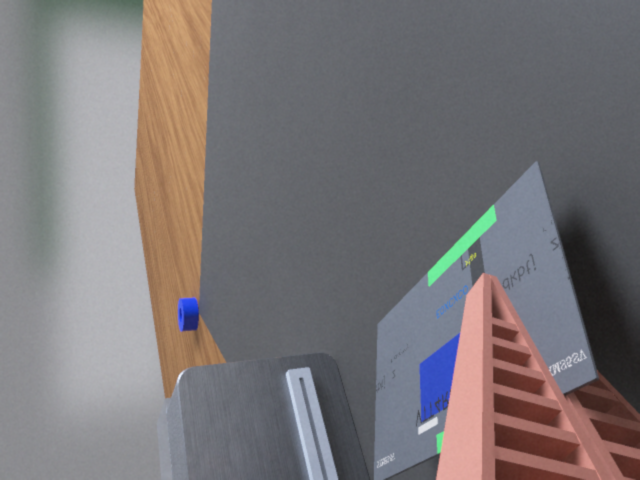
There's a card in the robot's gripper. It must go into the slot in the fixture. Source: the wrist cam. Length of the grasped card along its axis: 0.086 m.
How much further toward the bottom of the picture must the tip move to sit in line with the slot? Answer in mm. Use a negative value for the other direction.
1.5

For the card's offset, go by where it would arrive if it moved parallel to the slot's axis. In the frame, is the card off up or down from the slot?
up

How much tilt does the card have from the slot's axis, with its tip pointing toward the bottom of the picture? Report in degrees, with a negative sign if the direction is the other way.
0

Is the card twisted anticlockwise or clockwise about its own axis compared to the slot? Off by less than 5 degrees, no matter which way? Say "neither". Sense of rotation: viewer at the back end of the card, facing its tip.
Clockwise

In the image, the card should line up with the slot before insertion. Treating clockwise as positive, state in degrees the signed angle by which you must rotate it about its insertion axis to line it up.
-21°

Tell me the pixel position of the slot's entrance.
(316, 443)

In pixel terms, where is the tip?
(376, 396)

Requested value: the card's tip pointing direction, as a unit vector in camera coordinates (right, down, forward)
[-0.34, 0.57, 0.75]

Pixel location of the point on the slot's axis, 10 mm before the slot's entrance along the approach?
(325, 435)

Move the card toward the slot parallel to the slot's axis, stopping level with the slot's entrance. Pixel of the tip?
(322, 439)

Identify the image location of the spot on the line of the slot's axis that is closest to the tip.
(370, 399)

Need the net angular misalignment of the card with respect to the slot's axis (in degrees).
0
